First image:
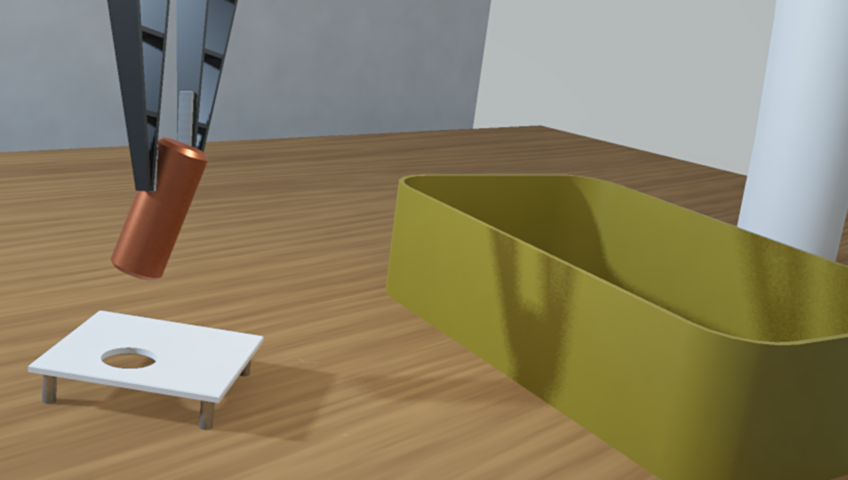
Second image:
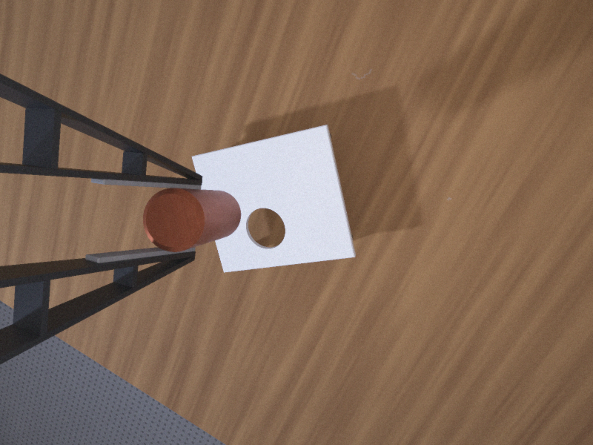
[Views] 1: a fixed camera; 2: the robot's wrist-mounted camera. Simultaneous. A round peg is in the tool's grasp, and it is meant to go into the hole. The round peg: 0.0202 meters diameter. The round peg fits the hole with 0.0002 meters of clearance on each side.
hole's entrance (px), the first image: (129, 357)
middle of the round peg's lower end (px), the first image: (134, 271)
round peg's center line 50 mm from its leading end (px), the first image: (182, 149)
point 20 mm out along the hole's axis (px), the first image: (132, 307)
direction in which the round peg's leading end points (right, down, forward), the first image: [-0.39, 0.92, 0.10]
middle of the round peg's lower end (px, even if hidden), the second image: (218, 214)
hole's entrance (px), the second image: (265, 228)
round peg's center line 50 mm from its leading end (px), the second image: (173, 220)
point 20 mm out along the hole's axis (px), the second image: (247, 241)
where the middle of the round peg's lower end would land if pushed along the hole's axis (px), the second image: (247, 199)
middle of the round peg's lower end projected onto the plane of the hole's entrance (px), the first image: (131, 340)

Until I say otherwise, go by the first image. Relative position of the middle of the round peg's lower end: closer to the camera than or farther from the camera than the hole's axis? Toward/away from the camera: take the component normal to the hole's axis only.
farther

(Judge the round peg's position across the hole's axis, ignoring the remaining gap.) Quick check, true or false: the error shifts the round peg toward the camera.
False

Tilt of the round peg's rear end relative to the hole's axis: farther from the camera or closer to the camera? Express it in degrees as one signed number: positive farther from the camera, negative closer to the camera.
4

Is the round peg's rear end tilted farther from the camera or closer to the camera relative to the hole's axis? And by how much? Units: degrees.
farther, 4°

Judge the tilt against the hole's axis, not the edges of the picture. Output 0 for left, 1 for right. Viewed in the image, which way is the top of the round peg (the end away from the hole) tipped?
1

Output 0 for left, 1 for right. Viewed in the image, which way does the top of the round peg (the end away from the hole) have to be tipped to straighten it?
0
